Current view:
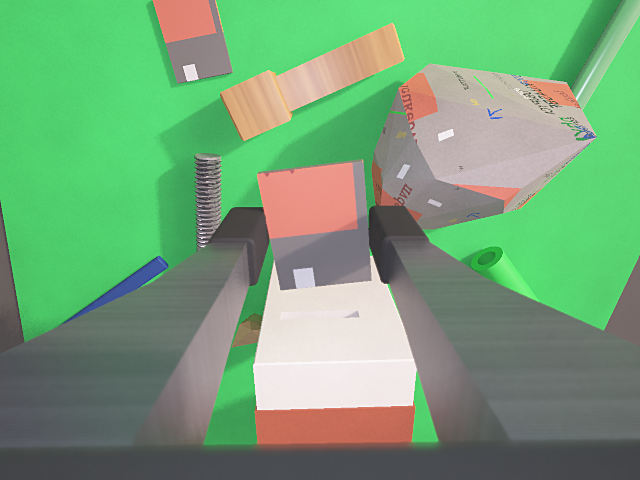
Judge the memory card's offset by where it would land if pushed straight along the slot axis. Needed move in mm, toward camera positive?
-22.1 mm
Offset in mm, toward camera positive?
22.1 mm
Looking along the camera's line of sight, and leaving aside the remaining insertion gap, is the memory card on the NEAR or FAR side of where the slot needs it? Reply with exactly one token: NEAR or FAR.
NEAR
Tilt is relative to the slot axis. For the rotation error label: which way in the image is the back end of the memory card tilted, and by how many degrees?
Left, 6.3°
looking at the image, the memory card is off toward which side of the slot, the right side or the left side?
the right side
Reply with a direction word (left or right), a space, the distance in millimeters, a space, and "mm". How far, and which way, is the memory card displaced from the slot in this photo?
right 1.8 mm
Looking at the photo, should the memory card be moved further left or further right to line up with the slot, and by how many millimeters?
Further left, 1.8 mm
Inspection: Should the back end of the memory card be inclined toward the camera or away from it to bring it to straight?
The back end should be inclined 6.1° away from the camera.
